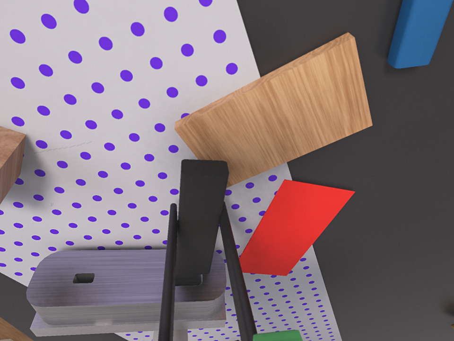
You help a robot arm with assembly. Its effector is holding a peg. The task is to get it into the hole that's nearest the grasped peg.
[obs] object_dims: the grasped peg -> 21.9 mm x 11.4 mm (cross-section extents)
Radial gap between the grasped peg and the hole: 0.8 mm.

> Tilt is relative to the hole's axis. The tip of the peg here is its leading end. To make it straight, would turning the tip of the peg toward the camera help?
No
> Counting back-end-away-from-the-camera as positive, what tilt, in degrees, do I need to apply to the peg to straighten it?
-2 degrees
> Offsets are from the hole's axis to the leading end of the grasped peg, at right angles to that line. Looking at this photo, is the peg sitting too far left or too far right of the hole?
It's sitting too far right.
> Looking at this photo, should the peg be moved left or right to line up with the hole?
It should be moved left.
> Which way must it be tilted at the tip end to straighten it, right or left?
right
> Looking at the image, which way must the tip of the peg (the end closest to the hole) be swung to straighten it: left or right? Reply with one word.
right
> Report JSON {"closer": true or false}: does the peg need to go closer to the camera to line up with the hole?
{"closer": true}
